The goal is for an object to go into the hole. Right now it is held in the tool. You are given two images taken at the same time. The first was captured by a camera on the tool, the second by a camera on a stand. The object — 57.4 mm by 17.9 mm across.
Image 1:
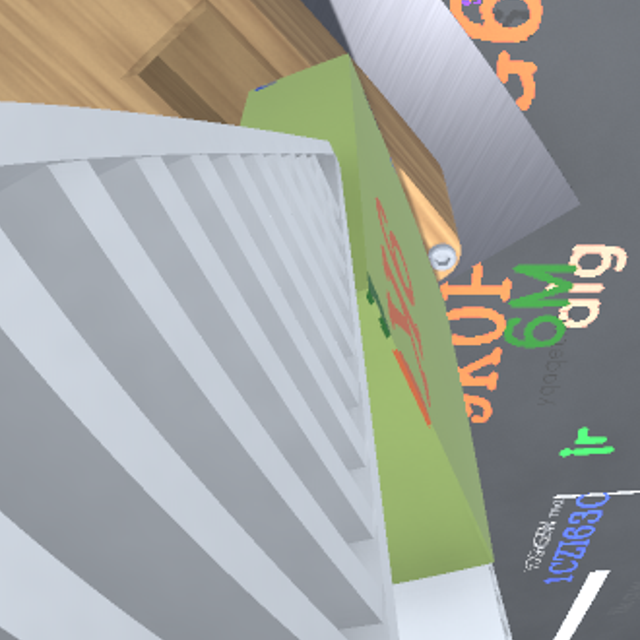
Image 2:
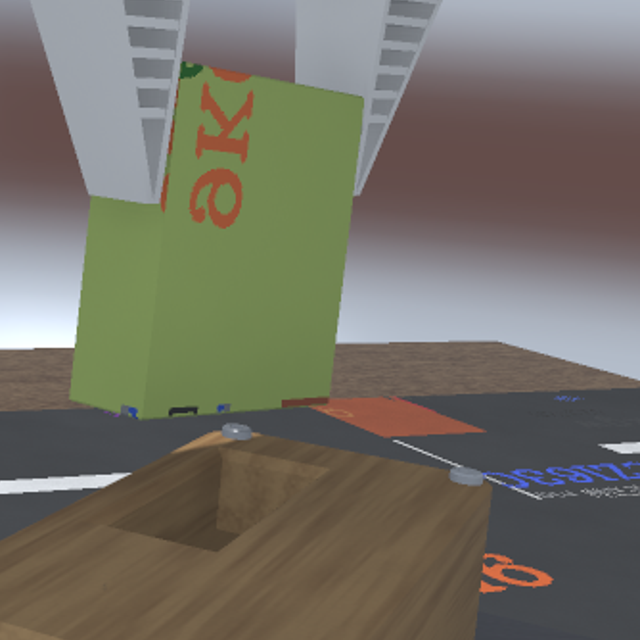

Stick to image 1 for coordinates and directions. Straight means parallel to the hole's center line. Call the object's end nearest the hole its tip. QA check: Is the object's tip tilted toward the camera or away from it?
The tip is tilted 3° toward the camera.
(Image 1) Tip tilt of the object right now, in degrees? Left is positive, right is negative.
+3°
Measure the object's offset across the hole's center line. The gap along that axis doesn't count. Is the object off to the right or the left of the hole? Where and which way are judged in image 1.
It's off to the right.
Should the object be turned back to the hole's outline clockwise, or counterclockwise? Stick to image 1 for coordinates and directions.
counterclockwise
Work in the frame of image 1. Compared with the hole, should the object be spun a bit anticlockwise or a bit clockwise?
anticlockwise
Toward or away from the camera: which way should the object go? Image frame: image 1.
Toward the camera
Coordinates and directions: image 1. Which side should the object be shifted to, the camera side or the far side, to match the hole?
The camera side, 3.6 mm.
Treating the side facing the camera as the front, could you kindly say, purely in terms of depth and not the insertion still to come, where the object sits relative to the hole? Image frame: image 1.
Behind it
